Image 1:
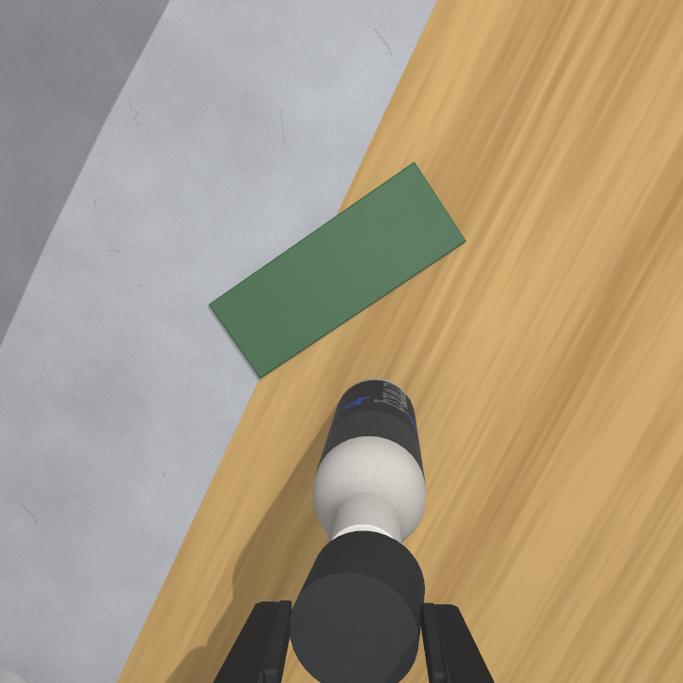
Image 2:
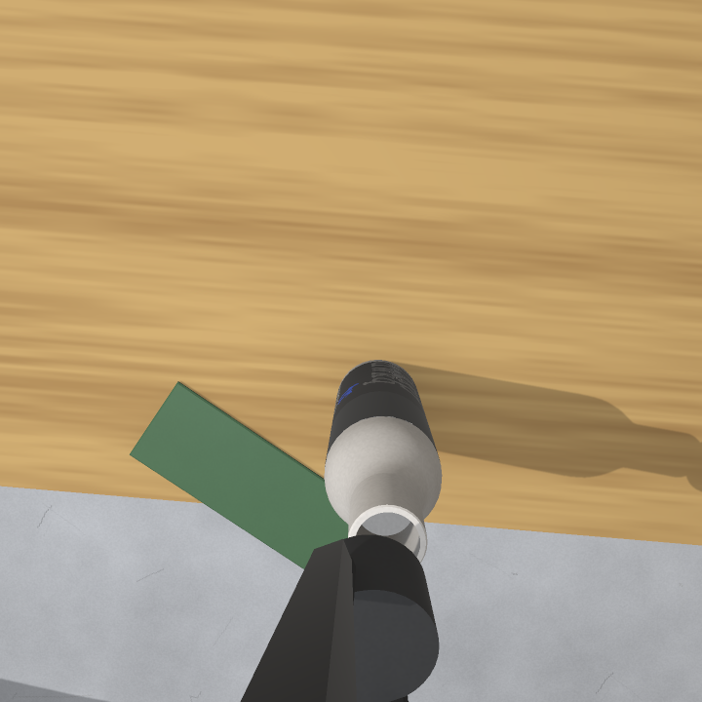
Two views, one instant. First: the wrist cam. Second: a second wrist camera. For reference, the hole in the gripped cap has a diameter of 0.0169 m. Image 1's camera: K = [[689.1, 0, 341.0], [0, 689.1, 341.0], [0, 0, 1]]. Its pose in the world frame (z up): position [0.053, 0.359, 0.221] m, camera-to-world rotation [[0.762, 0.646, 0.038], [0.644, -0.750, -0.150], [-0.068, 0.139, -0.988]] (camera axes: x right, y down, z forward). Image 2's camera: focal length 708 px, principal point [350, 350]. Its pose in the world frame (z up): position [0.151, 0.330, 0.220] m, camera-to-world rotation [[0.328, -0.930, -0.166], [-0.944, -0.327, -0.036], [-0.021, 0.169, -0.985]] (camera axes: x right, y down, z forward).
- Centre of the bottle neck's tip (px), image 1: [363, 561]
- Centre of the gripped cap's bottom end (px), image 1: [367, 584]
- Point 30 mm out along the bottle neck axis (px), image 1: [357, 641]
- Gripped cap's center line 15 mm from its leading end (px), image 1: [354, 628]
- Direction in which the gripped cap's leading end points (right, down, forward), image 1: [0.18, -0.14, 0.97]
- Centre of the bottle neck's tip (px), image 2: [387, 543]
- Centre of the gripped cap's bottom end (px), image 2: [366, 586]
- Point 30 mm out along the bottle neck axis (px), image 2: [393, 622]
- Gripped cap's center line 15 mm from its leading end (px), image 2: [371, 641]
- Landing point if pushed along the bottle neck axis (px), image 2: [366, 543]
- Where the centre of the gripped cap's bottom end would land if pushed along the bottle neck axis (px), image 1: [370, 543]

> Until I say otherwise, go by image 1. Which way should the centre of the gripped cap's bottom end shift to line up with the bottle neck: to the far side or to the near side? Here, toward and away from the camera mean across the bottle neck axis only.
Far side

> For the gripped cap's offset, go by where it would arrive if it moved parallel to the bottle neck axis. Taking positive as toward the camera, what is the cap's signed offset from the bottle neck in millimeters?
+4 mm

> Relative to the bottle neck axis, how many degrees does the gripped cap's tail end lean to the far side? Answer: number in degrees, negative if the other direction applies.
1

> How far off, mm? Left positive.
-1 mm

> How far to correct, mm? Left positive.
1 mm

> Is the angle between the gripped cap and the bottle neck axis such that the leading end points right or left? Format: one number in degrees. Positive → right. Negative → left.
6

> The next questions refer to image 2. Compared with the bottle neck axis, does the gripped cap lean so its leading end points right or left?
Left

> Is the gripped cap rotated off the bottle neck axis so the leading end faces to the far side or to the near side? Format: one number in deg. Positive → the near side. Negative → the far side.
6

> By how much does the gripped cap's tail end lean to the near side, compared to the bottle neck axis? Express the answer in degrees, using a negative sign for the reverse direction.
-6
